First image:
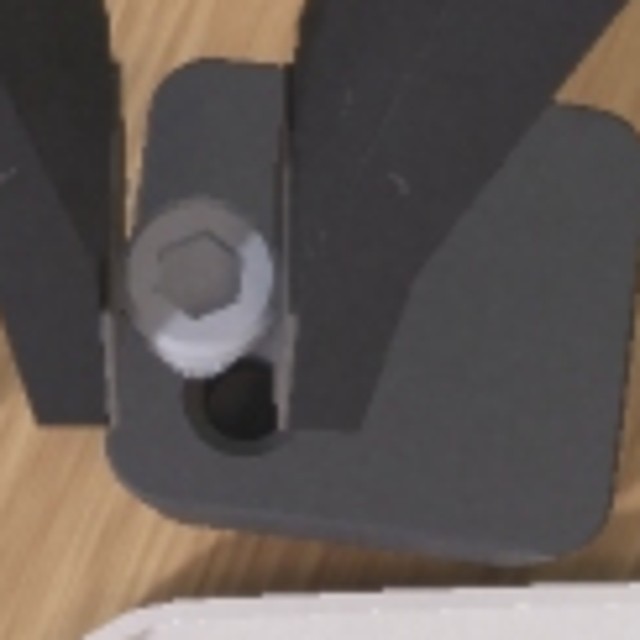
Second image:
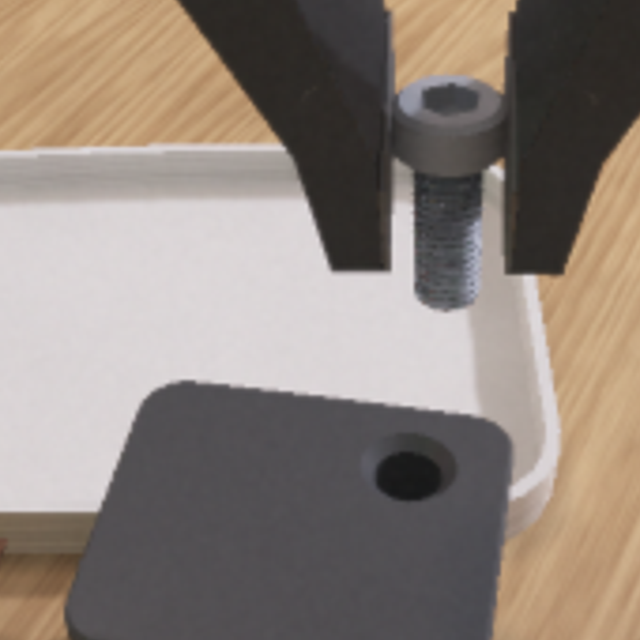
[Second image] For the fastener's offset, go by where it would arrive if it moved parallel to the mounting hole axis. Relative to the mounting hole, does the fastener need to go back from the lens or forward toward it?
Back from the lens, 1.5 mm.
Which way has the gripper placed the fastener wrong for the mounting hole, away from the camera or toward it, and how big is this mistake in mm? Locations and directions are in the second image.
Toward the camera, 1.5 mm.
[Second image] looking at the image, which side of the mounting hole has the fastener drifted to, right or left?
right
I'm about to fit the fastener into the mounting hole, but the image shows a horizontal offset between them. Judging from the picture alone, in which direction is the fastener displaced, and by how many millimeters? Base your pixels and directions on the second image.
Right, 3.0 mm.
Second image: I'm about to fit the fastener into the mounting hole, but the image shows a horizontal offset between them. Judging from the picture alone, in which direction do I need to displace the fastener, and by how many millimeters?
Left, 3.0 mm.
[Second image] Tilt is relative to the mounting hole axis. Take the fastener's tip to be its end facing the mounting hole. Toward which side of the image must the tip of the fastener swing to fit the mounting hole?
Left
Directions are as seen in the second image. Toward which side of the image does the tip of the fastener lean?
Right
